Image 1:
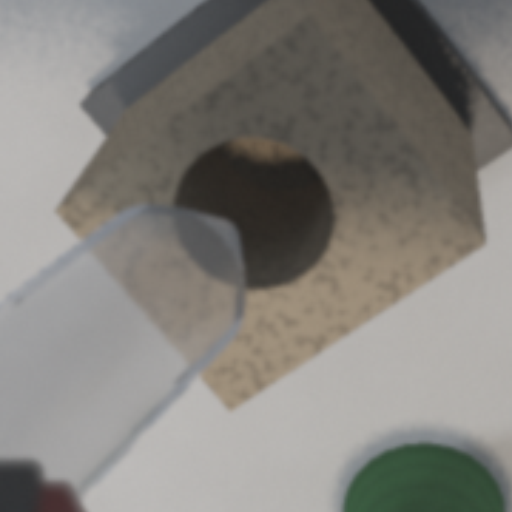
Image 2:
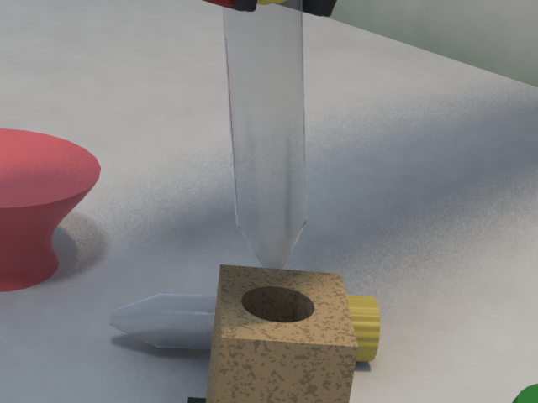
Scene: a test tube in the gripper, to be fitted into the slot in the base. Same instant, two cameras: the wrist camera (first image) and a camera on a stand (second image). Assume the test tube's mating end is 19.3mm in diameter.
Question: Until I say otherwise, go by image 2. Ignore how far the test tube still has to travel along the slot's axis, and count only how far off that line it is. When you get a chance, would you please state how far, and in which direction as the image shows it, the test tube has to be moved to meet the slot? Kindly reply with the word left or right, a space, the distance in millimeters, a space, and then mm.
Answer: right 2.4 mm
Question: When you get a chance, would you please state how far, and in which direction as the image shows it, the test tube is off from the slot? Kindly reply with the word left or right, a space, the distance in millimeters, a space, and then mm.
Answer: left 2.4 mm
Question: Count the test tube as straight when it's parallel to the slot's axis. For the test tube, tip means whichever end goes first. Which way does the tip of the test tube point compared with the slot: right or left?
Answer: Right
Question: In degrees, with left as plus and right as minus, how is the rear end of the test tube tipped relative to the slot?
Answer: +7.7°
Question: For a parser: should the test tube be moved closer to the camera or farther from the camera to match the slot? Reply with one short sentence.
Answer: It should be moved farther from the camera.
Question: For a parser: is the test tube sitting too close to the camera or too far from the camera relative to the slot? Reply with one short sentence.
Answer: It is too close to the camera.
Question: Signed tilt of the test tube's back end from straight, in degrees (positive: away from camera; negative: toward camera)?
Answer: -11.5°
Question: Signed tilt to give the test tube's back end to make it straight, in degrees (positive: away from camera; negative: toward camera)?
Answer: +11.5°
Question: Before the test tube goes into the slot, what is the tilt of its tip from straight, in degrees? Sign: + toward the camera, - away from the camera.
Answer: -11.5°
